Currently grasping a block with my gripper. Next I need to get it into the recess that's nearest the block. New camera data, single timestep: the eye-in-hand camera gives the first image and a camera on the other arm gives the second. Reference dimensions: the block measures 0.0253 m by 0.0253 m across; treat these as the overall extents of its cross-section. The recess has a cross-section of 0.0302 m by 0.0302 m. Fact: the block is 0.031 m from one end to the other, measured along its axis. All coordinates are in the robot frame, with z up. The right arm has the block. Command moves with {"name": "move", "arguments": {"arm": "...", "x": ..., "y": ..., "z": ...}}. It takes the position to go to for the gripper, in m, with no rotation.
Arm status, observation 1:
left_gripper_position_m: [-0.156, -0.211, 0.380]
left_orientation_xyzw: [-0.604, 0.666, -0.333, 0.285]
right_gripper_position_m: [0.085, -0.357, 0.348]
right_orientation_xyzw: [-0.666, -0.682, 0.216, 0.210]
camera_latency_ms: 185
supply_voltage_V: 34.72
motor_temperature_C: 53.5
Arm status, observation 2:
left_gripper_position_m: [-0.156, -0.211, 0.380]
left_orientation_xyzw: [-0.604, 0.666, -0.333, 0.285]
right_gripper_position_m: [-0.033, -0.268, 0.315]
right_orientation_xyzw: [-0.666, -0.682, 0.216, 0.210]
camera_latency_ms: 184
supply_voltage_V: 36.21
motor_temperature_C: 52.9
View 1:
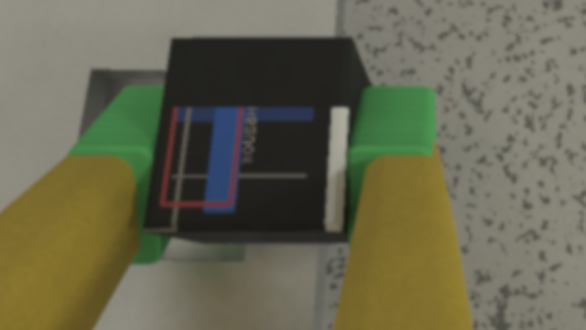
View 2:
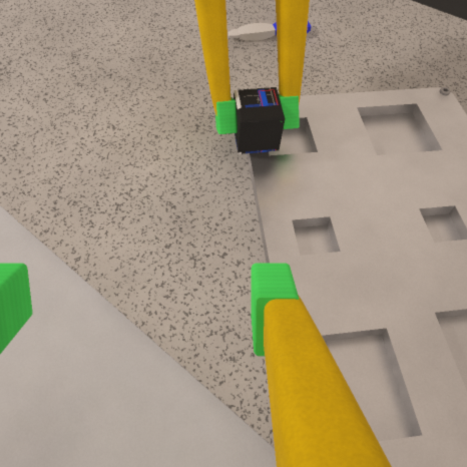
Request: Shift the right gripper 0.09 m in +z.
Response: {"name": "move", "arguments": {"arm": "right", "x": -0.033, "y": -0.268, "z": 0.405}}
